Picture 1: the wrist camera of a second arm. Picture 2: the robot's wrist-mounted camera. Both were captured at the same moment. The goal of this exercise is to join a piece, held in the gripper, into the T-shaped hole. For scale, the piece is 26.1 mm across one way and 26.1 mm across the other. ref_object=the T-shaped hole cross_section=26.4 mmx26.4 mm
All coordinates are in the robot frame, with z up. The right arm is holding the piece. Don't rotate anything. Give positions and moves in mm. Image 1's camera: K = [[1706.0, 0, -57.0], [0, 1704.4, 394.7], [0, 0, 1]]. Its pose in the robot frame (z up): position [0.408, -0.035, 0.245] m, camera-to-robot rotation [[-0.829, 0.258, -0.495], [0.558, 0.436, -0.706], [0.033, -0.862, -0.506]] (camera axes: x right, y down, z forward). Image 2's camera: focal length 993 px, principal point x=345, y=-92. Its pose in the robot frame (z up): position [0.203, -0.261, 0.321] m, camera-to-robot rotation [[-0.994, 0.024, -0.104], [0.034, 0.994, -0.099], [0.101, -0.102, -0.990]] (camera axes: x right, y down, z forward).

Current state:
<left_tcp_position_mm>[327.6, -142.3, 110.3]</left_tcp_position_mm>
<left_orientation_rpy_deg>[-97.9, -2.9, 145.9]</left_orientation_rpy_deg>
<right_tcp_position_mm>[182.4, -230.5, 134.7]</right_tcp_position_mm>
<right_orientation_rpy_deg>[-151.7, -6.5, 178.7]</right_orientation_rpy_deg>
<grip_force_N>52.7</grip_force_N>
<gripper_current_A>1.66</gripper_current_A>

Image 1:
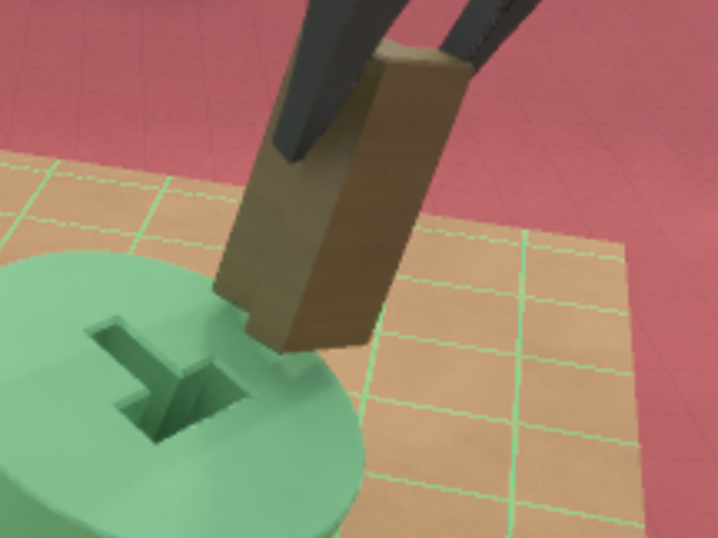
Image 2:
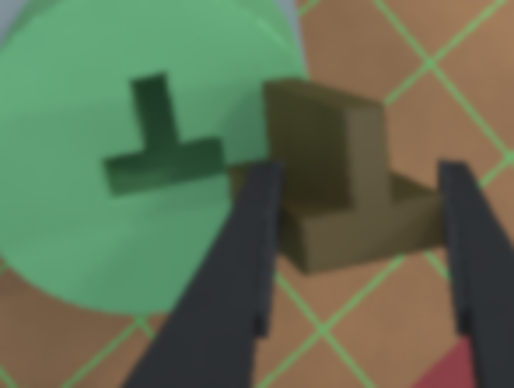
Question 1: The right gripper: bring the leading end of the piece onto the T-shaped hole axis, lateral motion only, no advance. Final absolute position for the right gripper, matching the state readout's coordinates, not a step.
[209.4, -230.6, 136.0]
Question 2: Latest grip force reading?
52.7 N
